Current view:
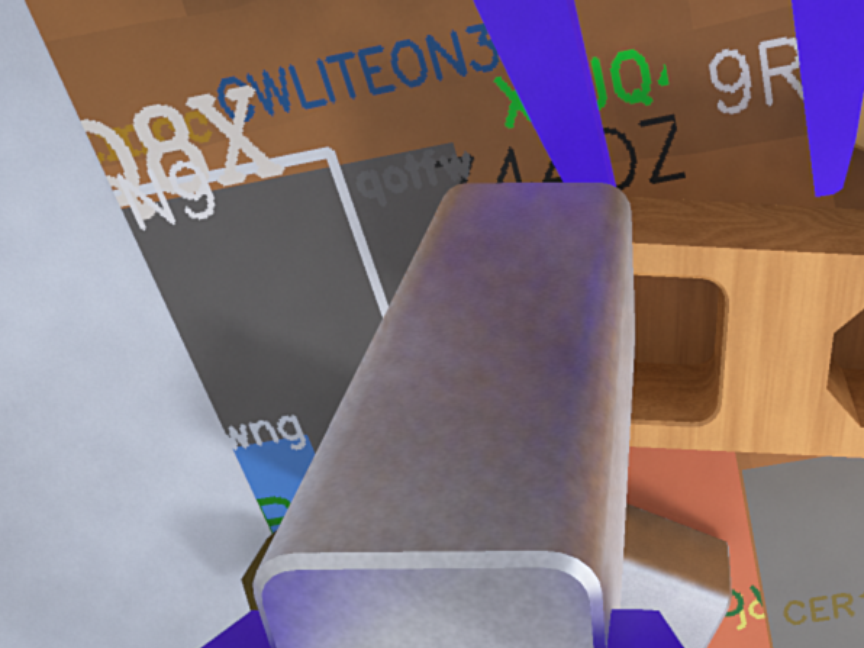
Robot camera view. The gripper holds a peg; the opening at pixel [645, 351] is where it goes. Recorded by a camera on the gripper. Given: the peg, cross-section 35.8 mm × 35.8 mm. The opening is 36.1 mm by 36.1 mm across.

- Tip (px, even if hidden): [542, 273]
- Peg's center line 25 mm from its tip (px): [529, 328]
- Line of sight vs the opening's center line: 21 deg
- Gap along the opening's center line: 33.4 mm
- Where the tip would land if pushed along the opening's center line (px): [559, 227]

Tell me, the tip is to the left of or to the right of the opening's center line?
Left

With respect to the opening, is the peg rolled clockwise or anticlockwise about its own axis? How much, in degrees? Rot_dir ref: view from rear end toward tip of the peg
3 deg anticlockwise

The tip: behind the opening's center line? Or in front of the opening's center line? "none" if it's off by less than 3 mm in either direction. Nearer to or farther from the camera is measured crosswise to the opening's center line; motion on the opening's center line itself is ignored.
In front

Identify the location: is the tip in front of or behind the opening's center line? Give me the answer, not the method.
In front

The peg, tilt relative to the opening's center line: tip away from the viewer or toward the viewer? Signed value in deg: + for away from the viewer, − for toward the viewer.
-5

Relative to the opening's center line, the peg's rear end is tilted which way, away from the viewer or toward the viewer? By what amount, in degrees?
5 deg away

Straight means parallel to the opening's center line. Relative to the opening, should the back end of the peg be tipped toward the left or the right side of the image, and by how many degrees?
Toward the left side, 2 degrees
